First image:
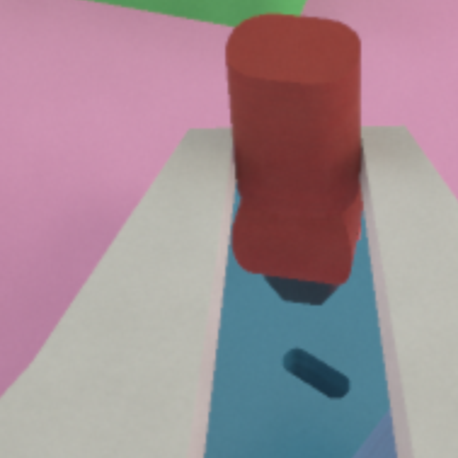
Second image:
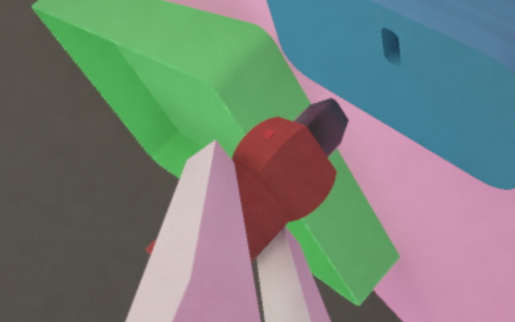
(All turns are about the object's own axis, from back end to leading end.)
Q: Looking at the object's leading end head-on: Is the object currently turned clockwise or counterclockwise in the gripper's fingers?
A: counterclockwise

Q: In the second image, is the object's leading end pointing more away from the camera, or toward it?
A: away

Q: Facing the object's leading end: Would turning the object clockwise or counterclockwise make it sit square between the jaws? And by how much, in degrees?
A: 11° clockwise
